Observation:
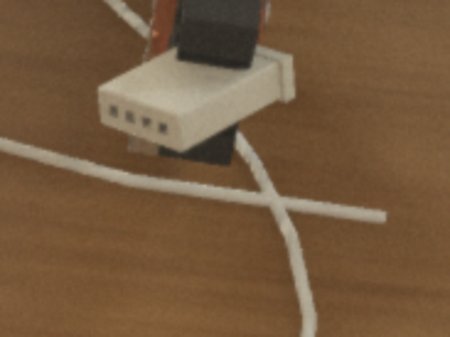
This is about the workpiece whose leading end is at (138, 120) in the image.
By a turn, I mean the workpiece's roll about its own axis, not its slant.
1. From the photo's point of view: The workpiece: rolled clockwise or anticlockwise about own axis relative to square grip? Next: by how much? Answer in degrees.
anticlockwise, 18°
